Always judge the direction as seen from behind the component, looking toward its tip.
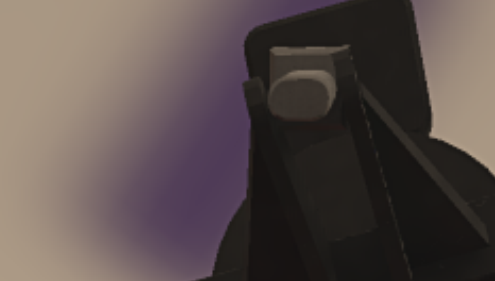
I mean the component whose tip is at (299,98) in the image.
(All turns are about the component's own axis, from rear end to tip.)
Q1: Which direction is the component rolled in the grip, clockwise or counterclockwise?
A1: counterclockwise
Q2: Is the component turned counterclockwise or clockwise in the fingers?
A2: counterclockwise
